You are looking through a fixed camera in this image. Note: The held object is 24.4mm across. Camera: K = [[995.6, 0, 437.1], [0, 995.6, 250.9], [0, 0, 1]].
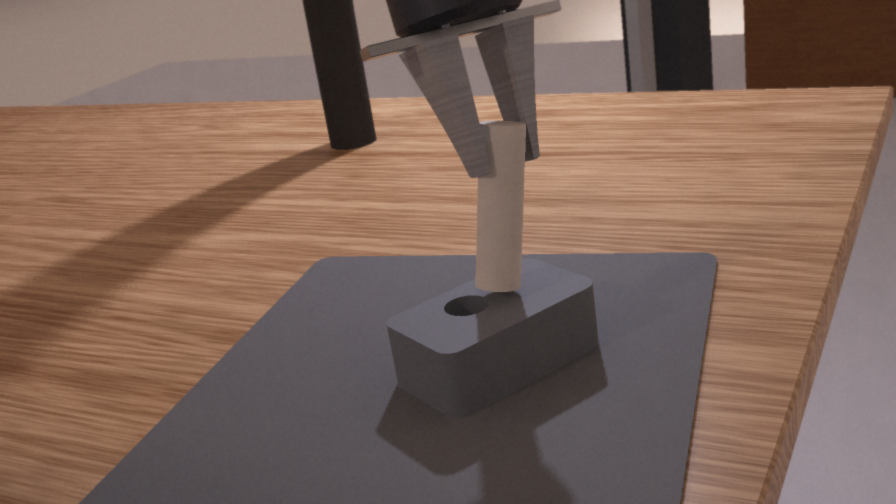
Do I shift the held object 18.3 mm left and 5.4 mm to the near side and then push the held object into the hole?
No. Swing the held object's upper end 9° left and 9° to the near side, pivoting on its tip. Then make that move, and slide it straight in.
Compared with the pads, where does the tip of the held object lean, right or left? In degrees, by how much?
12° left
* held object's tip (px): (498, 285)
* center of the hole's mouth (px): (466, 305)
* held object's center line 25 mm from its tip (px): (499, 240)
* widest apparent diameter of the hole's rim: 46 px
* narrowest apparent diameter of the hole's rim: 20 px
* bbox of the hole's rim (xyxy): [443, 295, 489, 316]
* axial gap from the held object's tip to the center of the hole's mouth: 6.3 mm
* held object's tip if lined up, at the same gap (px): (464, 295)
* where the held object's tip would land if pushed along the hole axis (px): (499, 296)
